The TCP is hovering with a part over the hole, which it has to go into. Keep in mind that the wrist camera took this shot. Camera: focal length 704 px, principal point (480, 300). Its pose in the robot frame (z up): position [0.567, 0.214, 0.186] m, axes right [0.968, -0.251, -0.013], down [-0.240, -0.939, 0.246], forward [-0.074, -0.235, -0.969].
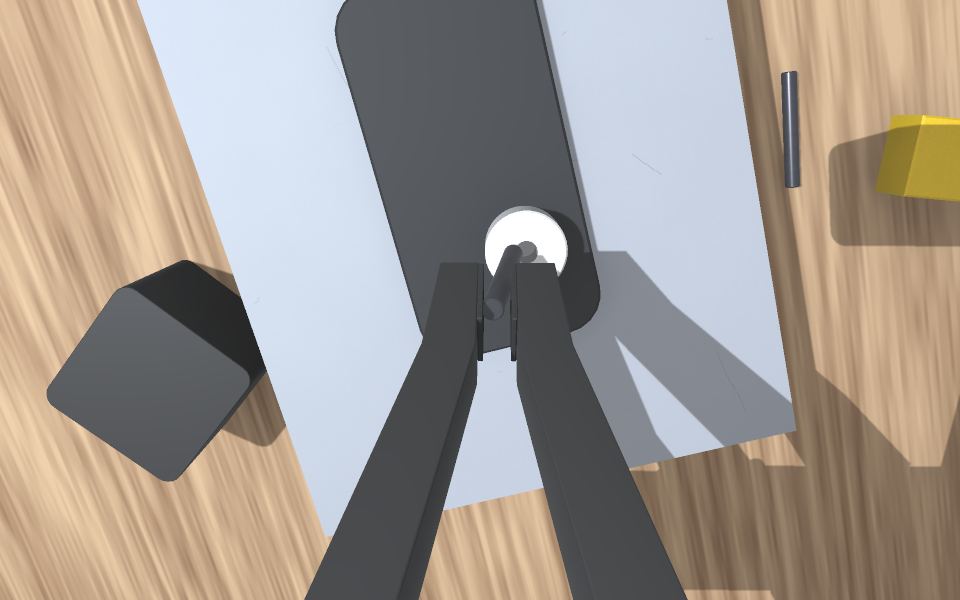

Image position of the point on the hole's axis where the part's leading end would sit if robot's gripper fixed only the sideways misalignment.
(526, 252)
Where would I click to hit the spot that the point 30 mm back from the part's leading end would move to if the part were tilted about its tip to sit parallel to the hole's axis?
(518, 281)
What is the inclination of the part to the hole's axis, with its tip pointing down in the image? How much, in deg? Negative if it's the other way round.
-8
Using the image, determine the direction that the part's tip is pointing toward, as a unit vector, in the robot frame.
[0.17, 0.09, -0.98]
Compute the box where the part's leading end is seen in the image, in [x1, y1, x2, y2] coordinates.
[504, 244, 522, 262]
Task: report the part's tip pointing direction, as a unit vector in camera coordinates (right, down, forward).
[0.16, -0.37, 0.92]
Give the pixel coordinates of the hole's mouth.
(526, 252)
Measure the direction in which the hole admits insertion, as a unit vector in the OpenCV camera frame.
[0.01, -0.25, 0.97]
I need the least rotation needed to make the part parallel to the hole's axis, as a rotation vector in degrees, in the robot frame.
[-5, 10, 0]
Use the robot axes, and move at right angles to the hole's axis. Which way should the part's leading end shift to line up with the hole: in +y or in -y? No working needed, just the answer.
-y
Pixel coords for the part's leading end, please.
(513, 253)
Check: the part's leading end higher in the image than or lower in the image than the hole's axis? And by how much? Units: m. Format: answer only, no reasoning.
0.000 m
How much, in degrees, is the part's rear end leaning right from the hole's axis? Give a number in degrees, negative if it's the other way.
-8
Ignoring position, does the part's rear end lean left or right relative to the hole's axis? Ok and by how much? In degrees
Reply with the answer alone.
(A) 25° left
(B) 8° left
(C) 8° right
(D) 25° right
B
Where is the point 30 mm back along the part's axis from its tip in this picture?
(495, 301)
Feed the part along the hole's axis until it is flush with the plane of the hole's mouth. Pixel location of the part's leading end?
(513, 252)
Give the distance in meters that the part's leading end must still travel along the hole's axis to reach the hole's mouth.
Hard to tell from nearly end-on: probably 0.000 to 0.004 m. A side view would help.
